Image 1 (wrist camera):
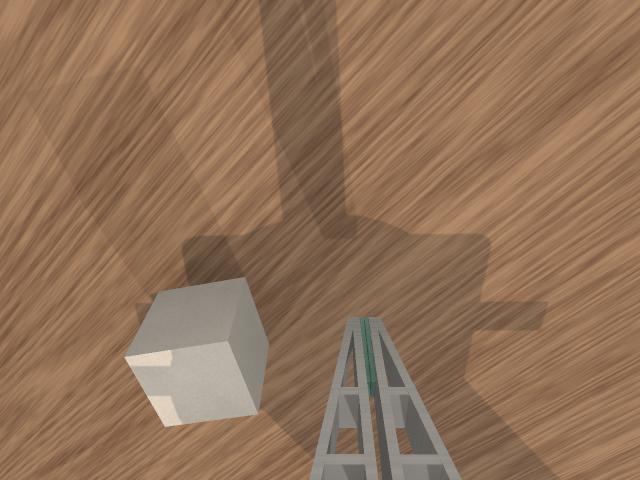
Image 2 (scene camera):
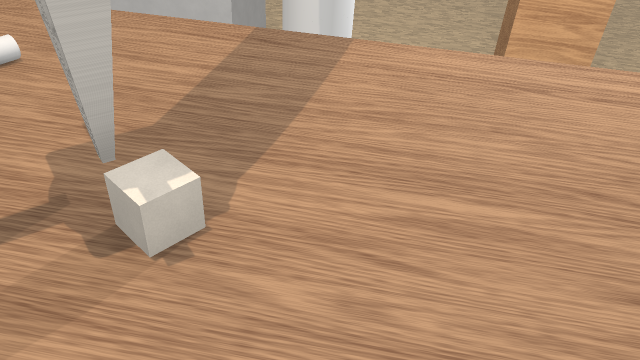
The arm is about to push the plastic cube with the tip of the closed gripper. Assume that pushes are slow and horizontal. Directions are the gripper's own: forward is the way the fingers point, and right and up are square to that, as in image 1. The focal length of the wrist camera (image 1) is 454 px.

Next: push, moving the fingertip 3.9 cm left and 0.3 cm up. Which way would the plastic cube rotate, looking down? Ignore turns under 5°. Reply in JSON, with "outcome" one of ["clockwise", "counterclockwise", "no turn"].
{"outcome": "counterclockwise"}
